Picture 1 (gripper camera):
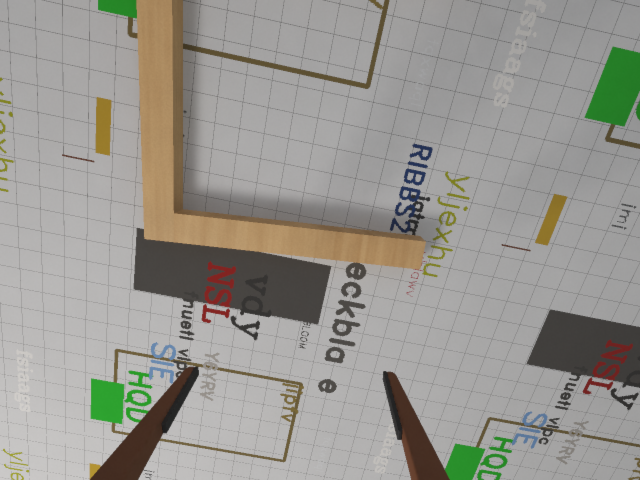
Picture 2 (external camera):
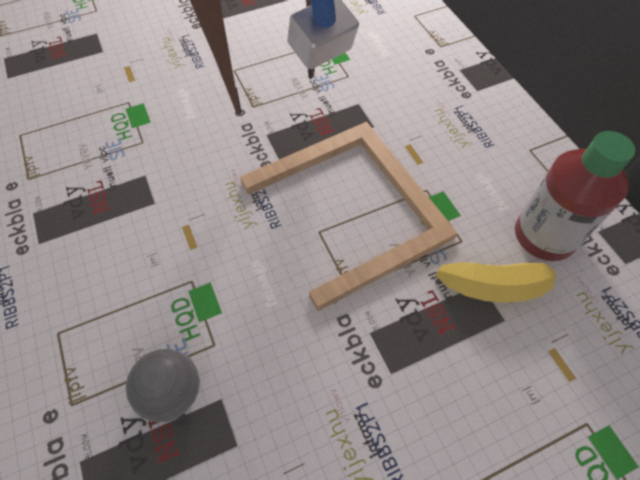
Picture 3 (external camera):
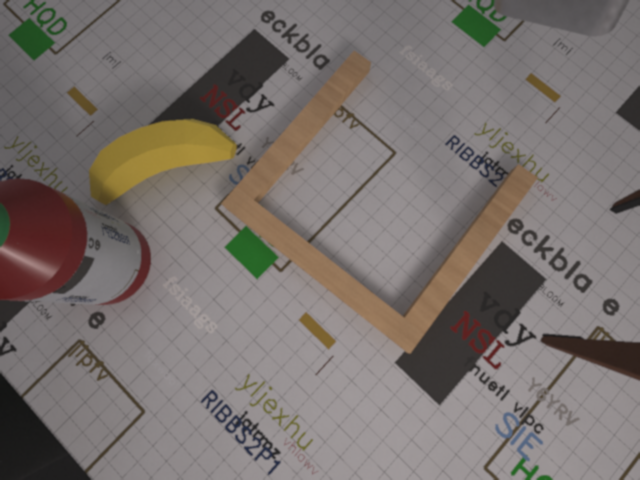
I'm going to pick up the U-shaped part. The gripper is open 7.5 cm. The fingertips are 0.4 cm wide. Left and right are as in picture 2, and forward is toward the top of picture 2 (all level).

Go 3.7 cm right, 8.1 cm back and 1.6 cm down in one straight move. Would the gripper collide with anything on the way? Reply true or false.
false
